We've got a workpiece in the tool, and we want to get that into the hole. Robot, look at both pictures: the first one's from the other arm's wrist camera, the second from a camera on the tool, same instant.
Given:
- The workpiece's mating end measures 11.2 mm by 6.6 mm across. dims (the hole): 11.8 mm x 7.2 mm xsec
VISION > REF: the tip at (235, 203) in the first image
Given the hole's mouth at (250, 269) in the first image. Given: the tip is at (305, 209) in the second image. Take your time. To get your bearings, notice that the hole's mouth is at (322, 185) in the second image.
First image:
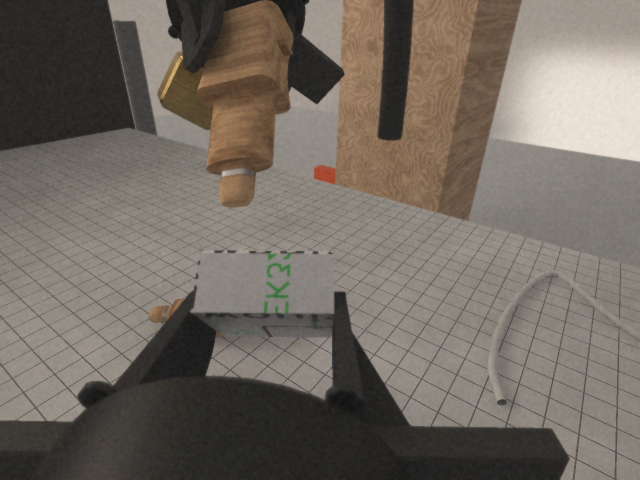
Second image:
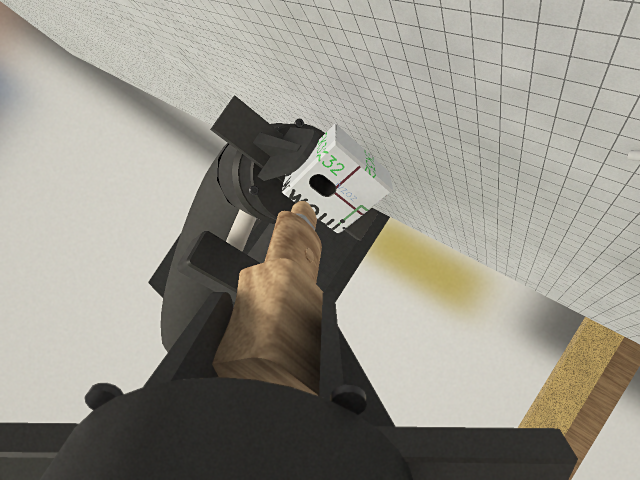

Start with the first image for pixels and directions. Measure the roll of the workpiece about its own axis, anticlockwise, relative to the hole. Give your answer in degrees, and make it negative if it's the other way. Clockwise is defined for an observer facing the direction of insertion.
-17.9
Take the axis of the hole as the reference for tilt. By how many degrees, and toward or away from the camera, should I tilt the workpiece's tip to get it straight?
7.7 degrees, toward the camera.
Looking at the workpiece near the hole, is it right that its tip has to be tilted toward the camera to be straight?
Yes
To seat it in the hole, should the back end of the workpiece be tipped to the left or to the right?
right
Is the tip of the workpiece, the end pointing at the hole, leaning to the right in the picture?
Yes
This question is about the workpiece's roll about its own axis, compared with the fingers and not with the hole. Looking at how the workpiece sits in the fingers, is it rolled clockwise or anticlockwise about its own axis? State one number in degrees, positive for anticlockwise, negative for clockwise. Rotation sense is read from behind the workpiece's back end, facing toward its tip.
29.4
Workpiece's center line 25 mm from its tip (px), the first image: (241, 131)
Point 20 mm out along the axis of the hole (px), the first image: (256, 207)
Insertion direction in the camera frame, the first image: [-0.01, 0.91, -0.41]
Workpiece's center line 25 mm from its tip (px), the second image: (294, 261)
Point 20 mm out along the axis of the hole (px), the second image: (321, 215)
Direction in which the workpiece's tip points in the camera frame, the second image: [0.12, -0.73, 0.68]
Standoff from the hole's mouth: 20.2 mm
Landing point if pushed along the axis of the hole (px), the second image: (308, 179)
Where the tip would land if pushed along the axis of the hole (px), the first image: (228, 266)
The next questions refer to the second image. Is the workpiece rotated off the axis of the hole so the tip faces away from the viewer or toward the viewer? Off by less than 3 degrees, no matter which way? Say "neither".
Toward
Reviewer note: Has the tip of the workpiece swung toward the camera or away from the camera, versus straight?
The tip has swung 6.4° toward the camera.
